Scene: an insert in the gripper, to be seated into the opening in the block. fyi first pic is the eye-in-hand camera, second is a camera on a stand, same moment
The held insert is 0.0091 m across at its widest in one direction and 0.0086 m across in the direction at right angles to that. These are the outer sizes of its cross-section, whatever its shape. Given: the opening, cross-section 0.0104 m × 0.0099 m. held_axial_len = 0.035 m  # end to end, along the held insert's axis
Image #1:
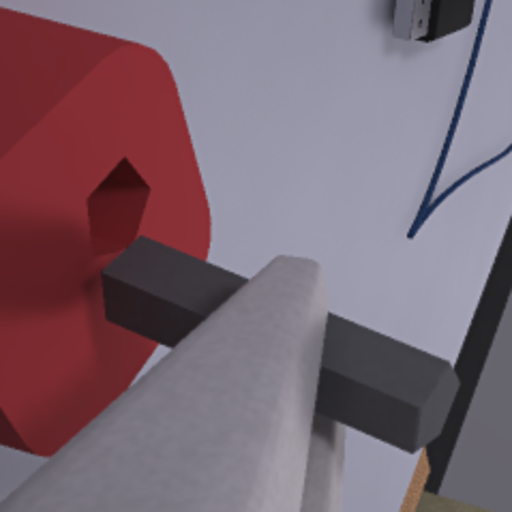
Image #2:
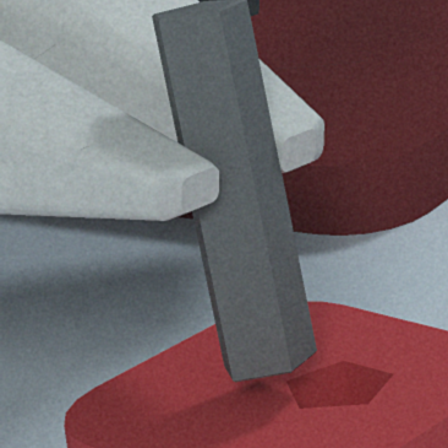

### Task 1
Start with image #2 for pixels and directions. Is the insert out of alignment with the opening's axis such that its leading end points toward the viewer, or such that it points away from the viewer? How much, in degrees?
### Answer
toward, 8 deg

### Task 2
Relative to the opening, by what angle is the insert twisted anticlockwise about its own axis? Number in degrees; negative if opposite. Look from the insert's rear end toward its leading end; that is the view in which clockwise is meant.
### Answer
0

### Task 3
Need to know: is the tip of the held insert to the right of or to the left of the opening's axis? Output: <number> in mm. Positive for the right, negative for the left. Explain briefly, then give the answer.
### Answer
Leading end at (268, 365), opening at (338, 385)
Gap along the axis ≈ 2.9 mm
Pushed straight in, it lands at (272, 393)
Its miss has a component of 66.8 px to the left
Scale that way ≈ 10.59 px/mm
Offset = 66.8 / 10.59 = 6.3 mm
=> -6.3

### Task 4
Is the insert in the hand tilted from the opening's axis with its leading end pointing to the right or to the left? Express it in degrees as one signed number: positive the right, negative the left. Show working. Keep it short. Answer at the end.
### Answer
Leading end at (268, 365)
30 mm back along its center line: (206, 57)
If it were straight, that would be at (234, 63)
The difference has a component of 28.6 px to the left
At about 11.03 px/mm, that's 28.6 / 11.03 = 2.6 mm
Its rear end leans asin(2.6 / 30) = 5° that way, so its leading end points to the right
=> 5
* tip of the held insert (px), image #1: (131, 278)
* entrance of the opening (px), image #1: (118, 210)
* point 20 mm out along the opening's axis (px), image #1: (307, 262)
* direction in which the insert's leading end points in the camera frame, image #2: [0.17, 0.97, 0.15]
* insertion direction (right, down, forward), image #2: [0.06, 0.96, 0.28]
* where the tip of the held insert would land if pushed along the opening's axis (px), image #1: (104, 271)

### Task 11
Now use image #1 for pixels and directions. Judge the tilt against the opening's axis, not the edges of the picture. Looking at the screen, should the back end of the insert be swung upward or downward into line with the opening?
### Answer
upward

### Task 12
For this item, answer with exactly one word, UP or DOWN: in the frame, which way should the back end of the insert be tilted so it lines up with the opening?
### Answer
UP
